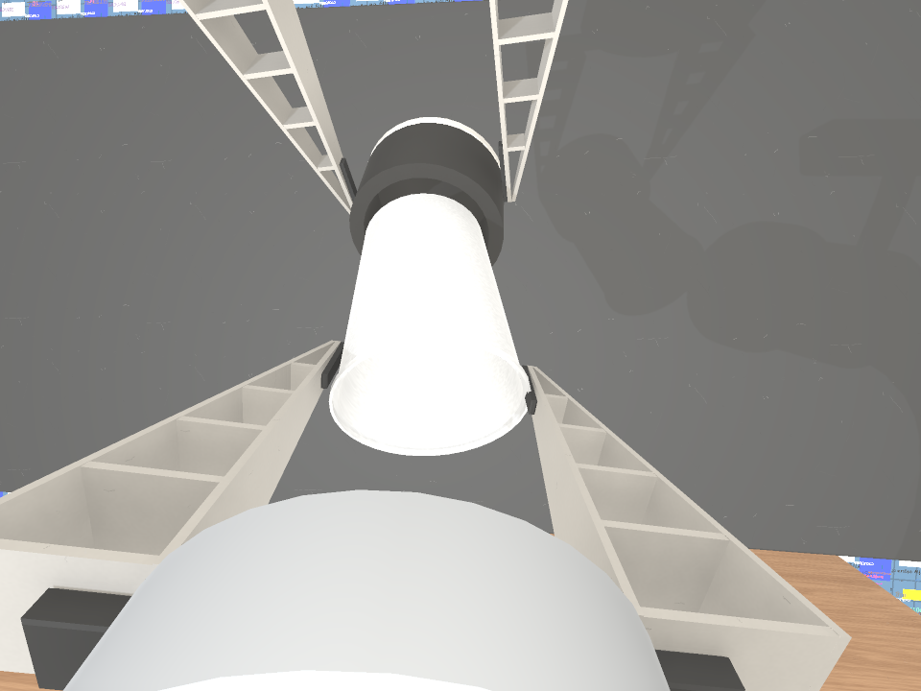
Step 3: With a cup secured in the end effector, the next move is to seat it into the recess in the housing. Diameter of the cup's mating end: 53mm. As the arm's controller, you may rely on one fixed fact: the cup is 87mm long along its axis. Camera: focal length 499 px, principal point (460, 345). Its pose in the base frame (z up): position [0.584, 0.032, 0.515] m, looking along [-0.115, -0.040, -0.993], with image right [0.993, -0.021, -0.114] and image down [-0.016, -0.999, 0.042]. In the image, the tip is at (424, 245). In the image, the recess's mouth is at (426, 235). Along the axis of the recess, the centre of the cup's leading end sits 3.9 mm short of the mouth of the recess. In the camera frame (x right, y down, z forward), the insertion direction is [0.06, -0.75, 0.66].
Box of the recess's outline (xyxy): [364, 177, 489, 282]
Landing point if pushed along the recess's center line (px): (425, 240)
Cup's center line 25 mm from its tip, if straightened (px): (417, 282)
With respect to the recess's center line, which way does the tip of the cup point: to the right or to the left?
Left
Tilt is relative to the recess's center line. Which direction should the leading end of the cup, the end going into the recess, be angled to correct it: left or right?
right
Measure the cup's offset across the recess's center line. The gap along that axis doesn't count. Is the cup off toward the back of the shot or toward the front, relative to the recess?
Toward the back
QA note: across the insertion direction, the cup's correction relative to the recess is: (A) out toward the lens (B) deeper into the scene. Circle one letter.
A
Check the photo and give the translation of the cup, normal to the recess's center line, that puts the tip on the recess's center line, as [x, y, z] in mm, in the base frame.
[0.9, 1.9, 1.9]
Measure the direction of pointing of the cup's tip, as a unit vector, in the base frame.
[-0.14, 0.73, -0.67]
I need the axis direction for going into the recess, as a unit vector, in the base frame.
[0.00, 0.72, -0.70]
